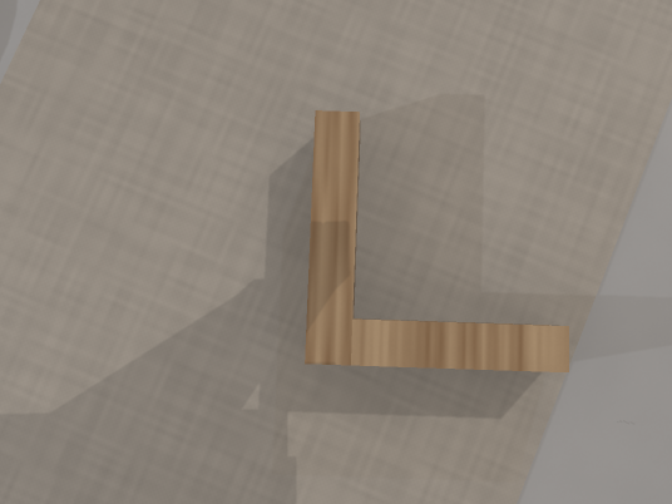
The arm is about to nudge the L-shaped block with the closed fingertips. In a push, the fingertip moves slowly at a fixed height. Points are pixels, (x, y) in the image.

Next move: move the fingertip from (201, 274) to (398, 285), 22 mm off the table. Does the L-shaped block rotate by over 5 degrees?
No
